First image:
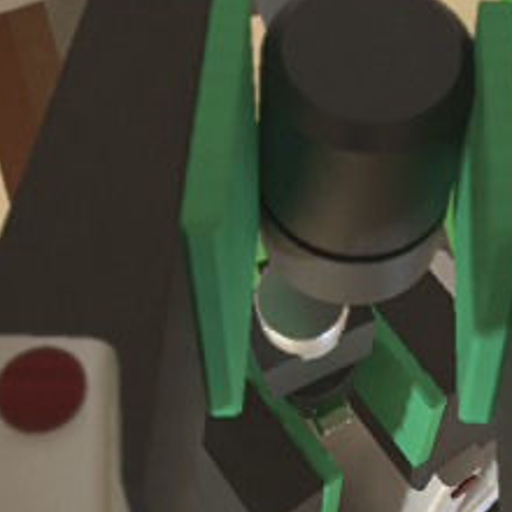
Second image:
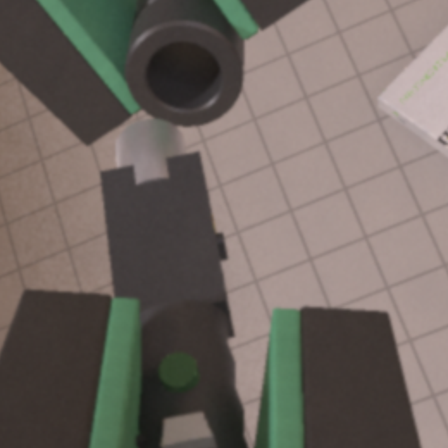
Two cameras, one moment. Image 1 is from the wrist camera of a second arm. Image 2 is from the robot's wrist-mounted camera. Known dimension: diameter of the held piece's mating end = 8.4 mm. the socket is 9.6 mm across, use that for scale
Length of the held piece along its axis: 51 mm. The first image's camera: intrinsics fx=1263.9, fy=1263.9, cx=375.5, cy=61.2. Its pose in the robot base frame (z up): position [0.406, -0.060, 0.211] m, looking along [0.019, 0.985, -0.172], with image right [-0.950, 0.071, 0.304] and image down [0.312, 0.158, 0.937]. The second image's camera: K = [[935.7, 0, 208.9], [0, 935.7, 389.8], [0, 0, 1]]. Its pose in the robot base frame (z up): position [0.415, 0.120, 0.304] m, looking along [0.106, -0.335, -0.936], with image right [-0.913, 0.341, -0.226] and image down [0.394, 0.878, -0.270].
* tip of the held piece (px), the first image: [301, 296]
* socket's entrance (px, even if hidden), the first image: [350, 223]
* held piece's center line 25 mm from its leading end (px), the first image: [307, 342]
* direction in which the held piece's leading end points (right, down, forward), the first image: [0.03, -0.37, -0.93]
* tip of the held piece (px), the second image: [149, 143]
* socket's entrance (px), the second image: [184, 78]
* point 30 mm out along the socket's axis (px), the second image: [167, 235]
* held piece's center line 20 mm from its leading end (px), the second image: [170, 278]
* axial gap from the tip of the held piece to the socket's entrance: 12 mm
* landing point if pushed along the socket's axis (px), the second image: [157, 86]
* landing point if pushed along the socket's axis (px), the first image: [306, 230]
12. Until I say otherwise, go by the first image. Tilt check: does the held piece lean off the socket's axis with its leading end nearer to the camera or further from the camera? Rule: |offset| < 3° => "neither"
nearer
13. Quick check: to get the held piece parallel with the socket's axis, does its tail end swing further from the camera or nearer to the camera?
nearer
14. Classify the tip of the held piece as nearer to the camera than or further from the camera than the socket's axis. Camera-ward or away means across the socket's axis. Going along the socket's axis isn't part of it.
nearer
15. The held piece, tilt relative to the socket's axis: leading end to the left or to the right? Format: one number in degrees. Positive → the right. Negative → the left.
-1.7
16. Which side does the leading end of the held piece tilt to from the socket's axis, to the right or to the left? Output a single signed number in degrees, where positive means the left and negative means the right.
+1.7
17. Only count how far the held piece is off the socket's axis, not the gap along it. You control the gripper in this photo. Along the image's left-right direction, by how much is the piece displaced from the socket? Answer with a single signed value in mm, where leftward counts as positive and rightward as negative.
+4 mm
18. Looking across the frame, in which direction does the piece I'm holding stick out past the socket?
To the left.
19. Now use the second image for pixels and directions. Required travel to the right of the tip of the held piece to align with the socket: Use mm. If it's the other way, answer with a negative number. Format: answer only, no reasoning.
+3
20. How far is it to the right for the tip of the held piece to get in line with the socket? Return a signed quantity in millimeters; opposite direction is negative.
+3
